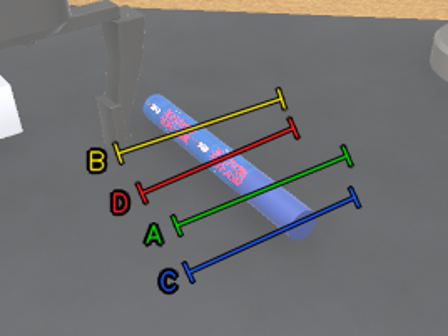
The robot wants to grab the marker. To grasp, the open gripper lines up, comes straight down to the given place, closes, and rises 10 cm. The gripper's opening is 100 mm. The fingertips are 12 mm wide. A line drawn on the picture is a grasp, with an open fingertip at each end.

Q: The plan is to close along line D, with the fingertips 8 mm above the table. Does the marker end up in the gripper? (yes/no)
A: yes
